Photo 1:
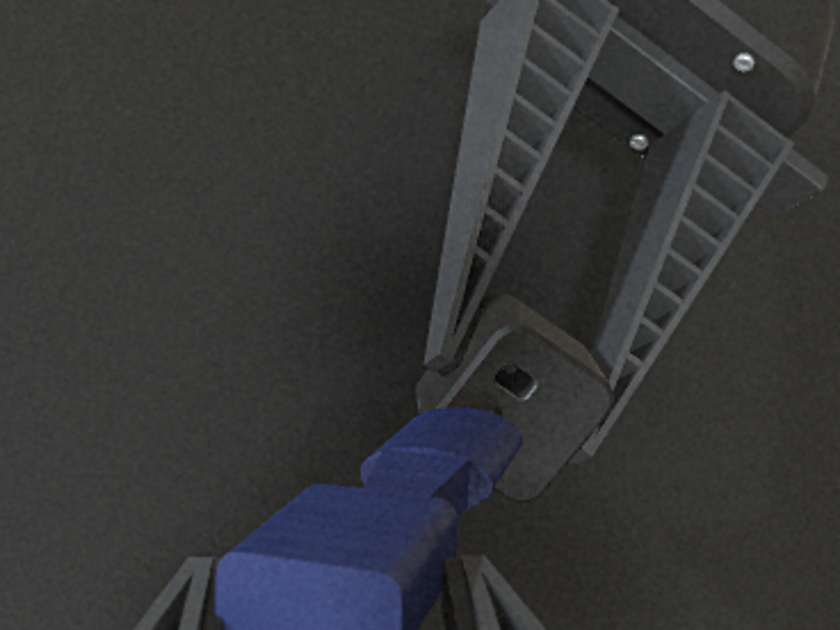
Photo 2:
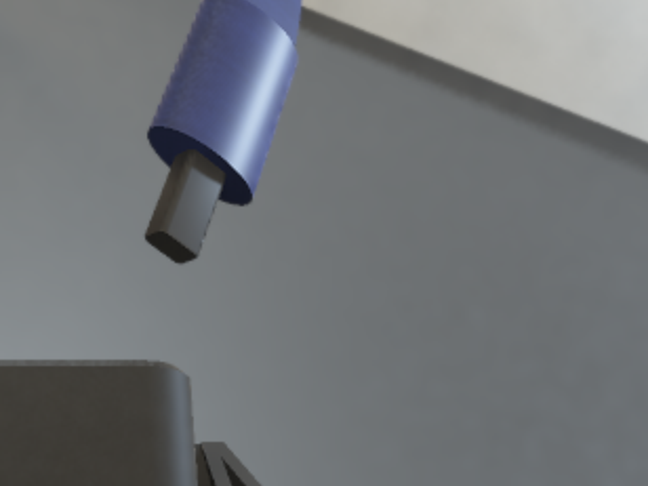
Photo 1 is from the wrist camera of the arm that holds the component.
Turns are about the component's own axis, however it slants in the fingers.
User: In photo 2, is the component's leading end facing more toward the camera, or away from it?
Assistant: Toward
